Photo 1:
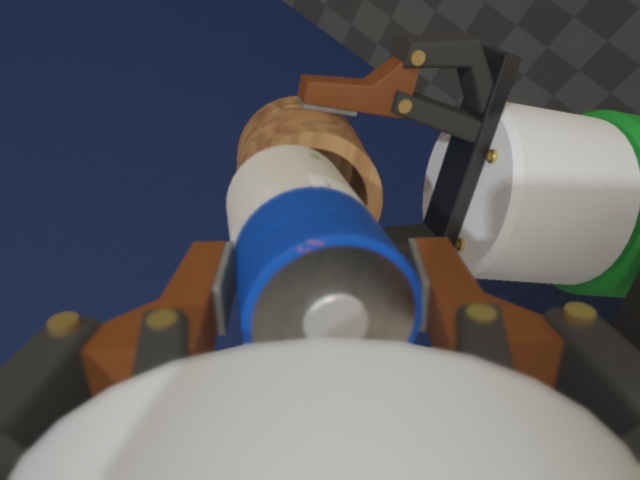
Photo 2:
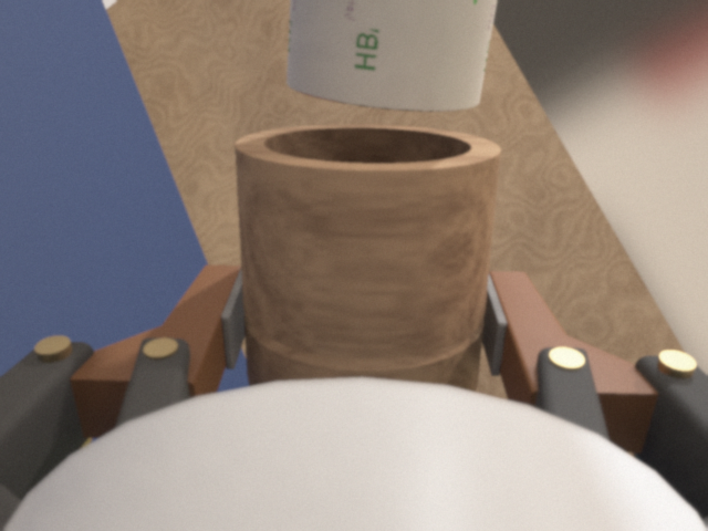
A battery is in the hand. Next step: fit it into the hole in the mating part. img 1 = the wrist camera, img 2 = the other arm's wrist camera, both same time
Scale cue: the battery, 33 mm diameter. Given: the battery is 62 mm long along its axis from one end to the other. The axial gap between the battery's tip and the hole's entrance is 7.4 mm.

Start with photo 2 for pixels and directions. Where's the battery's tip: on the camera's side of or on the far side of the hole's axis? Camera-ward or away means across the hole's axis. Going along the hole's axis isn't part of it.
far side
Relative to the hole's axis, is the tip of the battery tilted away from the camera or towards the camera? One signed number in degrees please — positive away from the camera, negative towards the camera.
+4
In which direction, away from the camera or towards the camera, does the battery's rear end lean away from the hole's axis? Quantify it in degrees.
towards, 4 deg
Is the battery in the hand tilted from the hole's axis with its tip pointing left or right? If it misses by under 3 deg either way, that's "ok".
left
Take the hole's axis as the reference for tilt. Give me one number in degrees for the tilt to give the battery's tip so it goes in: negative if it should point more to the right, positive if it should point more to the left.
-5°
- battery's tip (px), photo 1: (287, 203)
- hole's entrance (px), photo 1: (309, 204)
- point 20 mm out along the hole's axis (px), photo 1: (317, 235)
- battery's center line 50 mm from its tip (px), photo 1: (323, 291)
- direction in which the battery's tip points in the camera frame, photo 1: [-0.19, -0.40, 0.90]
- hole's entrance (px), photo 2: (367, 142)
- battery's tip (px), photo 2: (382, 92)
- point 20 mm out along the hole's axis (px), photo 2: (370, 12)
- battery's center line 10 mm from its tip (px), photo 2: (389, 31)
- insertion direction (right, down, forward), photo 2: [-0.02, 0.94, 0.35]
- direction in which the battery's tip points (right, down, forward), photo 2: [-0.09, 0.91, 0.41]
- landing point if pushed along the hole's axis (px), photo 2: (381, 135)
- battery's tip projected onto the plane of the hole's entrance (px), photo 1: (285, 193)
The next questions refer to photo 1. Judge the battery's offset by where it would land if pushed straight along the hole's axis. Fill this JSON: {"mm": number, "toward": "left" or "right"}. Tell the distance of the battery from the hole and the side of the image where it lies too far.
{"mm": 6.2, "toward": "left"}
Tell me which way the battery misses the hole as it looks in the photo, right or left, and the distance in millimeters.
Left, 6.2 millimeters
